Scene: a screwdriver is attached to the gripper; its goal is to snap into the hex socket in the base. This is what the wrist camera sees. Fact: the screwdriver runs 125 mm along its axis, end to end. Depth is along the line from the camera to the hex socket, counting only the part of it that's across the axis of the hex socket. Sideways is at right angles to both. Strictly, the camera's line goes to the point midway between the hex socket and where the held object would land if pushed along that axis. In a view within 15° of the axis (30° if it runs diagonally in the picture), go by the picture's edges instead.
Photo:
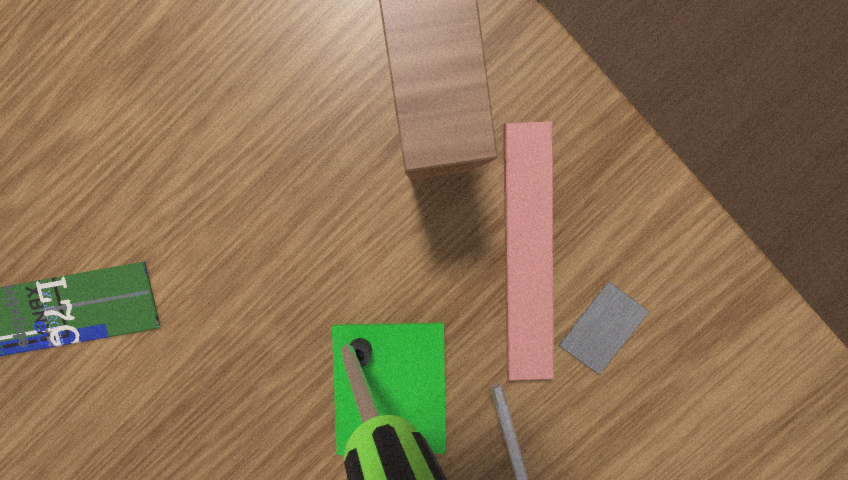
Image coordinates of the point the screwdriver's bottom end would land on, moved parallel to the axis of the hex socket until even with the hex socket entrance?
[349, 345]
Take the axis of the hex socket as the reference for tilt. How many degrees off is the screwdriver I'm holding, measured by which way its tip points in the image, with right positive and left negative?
-16°
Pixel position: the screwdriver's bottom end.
[347, 350]
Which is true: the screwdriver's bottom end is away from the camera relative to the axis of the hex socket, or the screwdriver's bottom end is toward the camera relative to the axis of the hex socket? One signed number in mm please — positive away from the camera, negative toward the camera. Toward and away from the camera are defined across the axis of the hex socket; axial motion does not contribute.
-3
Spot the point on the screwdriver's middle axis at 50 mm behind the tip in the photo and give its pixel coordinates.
[365, 402]
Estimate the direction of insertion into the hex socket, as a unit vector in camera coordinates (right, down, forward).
[0.00, -0.10, 1.00]
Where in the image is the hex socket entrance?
[357, 355]
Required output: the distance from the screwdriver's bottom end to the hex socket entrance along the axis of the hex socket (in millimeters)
7 mm
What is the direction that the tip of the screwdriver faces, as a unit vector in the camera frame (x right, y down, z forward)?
[-0.27, -0.14, 0.95]
